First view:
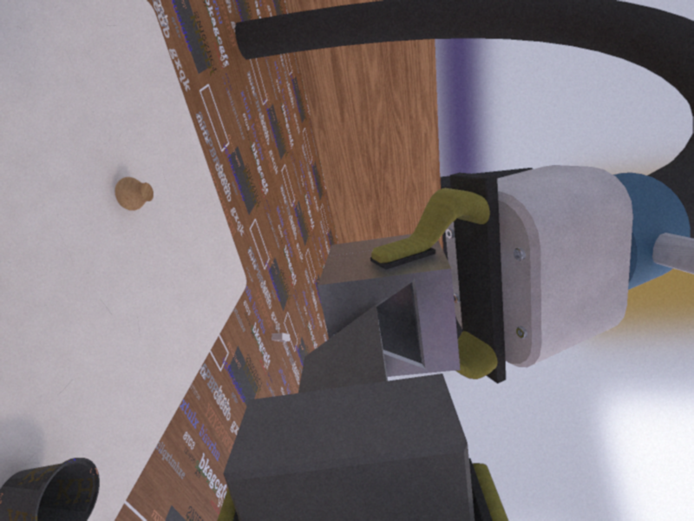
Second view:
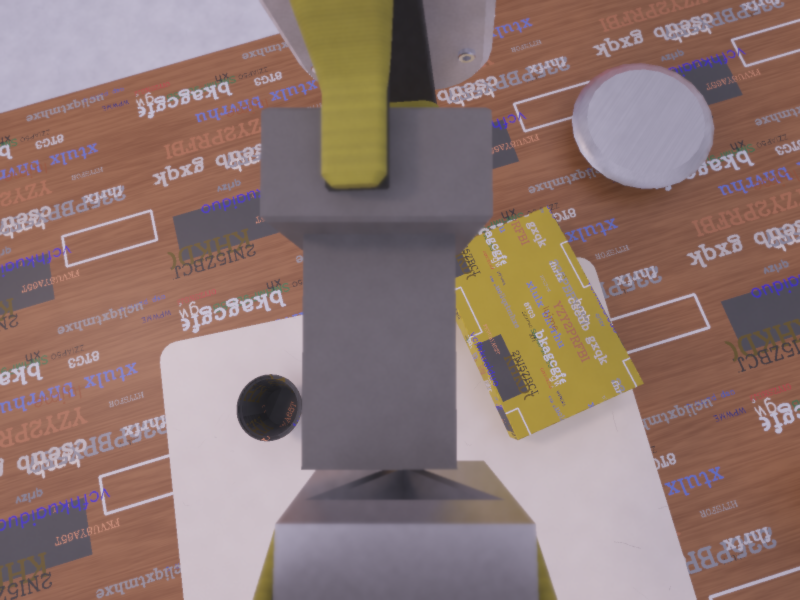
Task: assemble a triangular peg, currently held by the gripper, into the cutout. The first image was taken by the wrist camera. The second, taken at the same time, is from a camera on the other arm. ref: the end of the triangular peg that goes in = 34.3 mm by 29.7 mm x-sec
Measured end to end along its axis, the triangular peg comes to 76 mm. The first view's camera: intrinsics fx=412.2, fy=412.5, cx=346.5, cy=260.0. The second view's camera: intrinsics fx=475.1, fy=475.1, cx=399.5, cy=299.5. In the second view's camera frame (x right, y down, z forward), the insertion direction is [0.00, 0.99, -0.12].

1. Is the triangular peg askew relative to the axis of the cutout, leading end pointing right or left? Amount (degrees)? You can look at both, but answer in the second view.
0 deg
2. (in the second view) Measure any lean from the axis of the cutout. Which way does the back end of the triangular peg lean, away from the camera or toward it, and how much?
Toward the camera, 4 degrees.
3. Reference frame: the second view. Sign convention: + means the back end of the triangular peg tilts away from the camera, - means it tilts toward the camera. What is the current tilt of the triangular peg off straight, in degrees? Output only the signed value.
-4
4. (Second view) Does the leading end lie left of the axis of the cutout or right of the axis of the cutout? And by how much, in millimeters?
left, 5.2 mm
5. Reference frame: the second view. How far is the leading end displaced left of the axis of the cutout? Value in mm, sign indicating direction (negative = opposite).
5.2
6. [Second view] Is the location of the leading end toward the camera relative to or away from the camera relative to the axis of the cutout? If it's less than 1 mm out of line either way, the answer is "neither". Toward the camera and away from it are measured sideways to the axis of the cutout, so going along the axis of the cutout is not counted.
away
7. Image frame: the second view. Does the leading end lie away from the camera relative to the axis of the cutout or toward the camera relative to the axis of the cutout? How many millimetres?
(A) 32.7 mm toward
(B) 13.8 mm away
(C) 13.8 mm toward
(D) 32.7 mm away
B
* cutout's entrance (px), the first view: (390, 328)
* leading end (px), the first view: (356, 349)
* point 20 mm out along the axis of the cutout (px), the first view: (392, 358)
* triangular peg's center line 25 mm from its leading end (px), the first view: (357, 391)
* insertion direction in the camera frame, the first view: [0.07, -0.34, 0.94]
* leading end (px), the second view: (380, 457)
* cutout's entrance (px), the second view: (404, 484)
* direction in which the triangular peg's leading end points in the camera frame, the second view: [0.00, 1.00, -0.05]
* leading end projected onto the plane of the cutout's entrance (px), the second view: (380, 469)
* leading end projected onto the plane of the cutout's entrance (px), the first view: (356, 345)
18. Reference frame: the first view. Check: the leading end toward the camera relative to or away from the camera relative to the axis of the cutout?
away
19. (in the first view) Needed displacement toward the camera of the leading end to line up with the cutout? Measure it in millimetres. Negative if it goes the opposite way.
7.6
